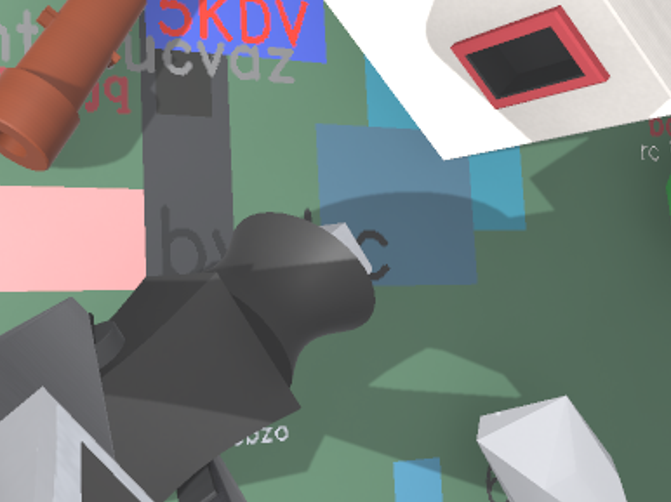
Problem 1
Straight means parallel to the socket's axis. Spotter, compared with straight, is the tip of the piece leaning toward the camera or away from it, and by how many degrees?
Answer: Away from the camera, 3°

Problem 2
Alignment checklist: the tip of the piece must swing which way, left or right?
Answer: left

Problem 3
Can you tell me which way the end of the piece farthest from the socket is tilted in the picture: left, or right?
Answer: Left

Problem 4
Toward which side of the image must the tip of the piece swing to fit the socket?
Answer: Left

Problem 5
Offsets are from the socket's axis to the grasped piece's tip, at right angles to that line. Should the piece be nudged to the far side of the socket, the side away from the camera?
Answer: No

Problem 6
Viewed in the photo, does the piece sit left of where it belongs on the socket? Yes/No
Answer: Yes
